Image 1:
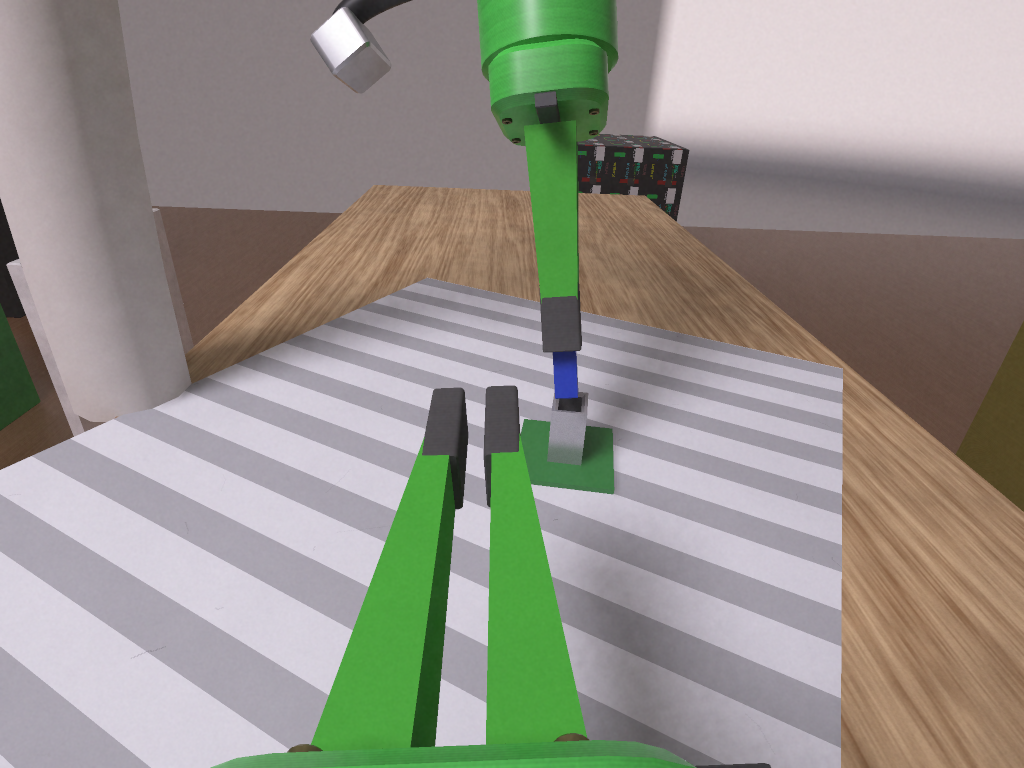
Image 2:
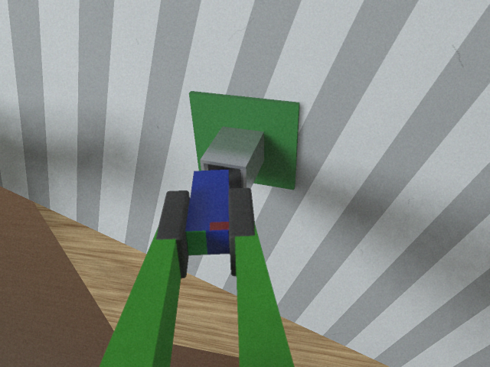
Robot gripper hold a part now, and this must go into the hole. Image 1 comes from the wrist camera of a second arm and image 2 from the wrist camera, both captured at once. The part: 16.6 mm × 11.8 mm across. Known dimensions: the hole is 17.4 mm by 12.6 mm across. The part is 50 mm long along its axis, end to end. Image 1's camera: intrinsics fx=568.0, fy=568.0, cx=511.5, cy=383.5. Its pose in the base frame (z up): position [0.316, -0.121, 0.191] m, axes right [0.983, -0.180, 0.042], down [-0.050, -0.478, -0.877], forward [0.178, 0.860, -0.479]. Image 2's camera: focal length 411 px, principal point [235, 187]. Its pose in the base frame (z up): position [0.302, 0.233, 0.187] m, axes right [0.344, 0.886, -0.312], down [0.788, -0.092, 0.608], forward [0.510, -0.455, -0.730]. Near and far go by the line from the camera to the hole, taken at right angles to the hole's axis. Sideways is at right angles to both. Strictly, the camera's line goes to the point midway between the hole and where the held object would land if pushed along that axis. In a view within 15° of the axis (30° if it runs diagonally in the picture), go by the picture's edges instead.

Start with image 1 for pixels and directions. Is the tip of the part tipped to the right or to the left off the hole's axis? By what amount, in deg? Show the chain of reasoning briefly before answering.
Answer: Tip at [567, 395]
20 mm back along its center line: [565, 358]
If it were straight, that would be at [570, 362]
The difference has a component of 5.7 px to the left
At about 1.92 px/mm, that's 5.7 / 1.92 = 3.0 mm
Its back end leans asin(3.0 / 20) = 9° that way, so its tip points to the right
=> Right, 9°

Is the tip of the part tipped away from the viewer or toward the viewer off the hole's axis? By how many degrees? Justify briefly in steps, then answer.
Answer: If it were straight, the part would be seen about 61° from end-on
It's seen about 81° from end-on
Its back end leans 81 - 61 = 20° away from the viewer, so its tip points toward the viewer
=> Toward, 20°

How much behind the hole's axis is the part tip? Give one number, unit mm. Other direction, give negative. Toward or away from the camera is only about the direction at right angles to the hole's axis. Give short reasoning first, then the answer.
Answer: Image 1: tip at [567, 395], hole at [570, 401]
Image 2: tip at [211, 180], hole at [223, 178]
Let g be the gap along the axis, d the offset away from image 1's camera, and s the offset to the right in image 1
s ≈ -2.2 mm
In image 1 it looks 2.8 mm out along the axis: 0.87 g + 0.5 d = 2.8
In image 2 it looks -4.6 mm across the axis (right is positive): 0.9 d + 0.44 s = -4.6
Solving: g = 5.5 mm, d = -4.0 mm
=> -4.0
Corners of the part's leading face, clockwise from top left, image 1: [556, 393], [578, 392], [577, 398], [555, 399]
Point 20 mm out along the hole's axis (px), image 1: [573, 368]
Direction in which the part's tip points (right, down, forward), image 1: [0.06, 0.99, 0.14]
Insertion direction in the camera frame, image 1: [-0.04, 0.88, 0.48]
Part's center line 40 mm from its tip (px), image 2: [209, 228]
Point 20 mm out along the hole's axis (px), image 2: [209, 204]
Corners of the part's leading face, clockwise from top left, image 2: [193, 170], [228, 169], [229, 190], [195, 191]
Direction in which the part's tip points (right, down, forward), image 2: [-0.02, -0.50, 0.86]
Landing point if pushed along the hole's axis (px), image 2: [215, 173]
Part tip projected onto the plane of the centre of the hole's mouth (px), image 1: [566, 404]
